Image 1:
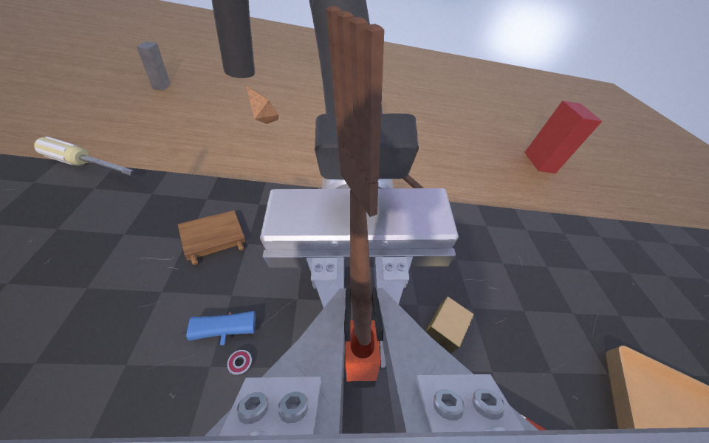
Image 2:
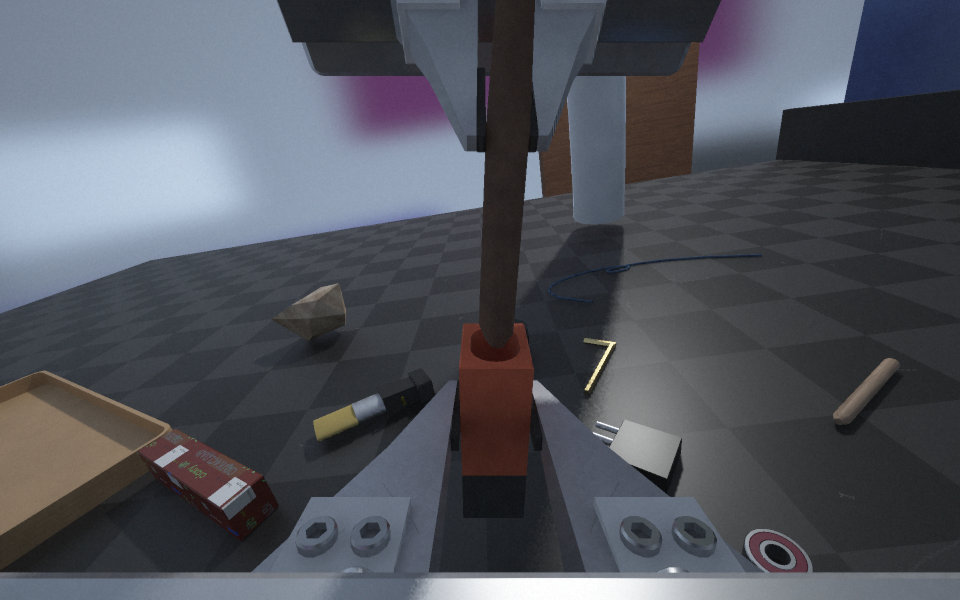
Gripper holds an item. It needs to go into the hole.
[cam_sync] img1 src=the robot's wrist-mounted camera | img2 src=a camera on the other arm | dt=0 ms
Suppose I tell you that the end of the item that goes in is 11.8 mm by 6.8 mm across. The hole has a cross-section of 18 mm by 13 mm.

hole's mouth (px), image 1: (362, 340)
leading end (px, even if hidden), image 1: (362, 337)
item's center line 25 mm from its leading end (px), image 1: (361, 318)
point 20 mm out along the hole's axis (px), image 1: (363, 326)
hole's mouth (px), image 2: (494, 343)
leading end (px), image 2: (494, 341)
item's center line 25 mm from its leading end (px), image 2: (500, 249)
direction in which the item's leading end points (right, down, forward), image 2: [-0.04, 0.91, 0.41]
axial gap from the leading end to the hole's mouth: 1 mm
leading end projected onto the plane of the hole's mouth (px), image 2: (494, 345)
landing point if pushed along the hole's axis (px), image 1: (362, 338)
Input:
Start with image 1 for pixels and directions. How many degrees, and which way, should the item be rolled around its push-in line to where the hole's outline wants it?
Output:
24° clockwise.
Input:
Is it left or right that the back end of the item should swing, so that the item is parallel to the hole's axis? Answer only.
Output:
right
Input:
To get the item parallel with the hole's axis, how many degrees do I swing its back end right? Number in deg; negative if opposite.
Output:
+2
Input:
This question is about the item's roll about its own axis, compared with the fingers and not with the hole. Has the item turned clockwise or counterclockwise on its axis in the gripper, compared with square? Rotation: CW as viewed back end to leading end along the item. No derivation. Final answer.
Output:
counterclockwise
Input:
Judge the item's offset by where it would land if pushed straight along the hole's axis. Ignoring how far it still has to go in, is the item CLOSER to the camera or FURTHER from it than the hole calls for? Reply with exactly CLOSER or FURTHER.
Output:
FURTHER
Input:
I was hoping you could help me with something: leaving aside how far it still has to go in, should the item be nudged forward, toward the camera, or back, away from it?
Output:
forward
